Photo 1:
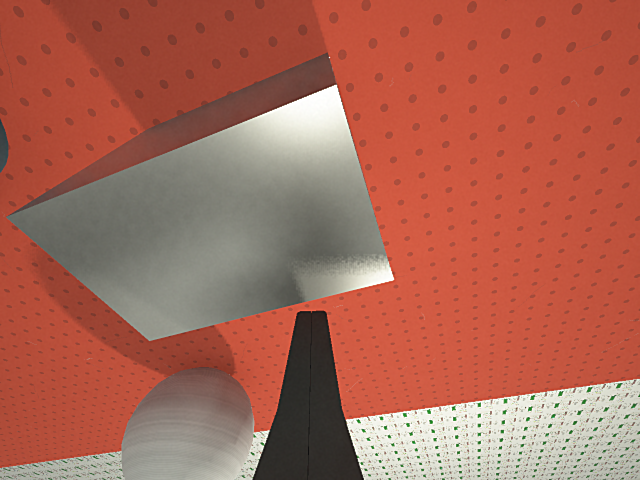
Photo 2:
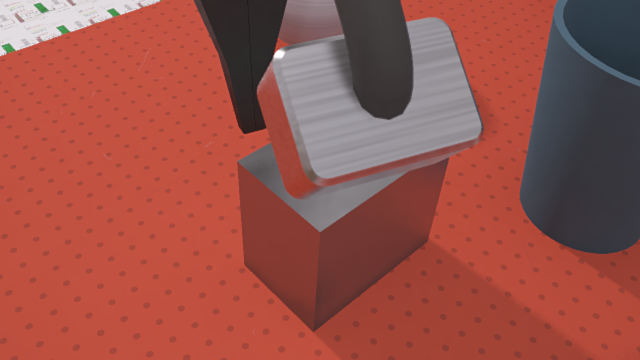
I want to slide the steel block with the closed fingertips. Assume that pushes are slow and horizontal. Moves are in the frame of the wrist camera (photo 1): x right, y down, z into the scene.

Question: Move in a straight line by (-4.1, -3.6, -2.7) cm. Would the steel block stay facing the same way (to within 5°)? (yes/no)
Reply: no

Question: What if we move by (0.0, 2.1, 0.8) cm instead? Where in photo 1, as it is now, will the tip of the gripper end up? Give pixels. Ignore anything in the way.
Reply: (312, 358)

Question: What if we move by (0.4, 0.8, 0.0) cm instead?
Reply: (322, 335)
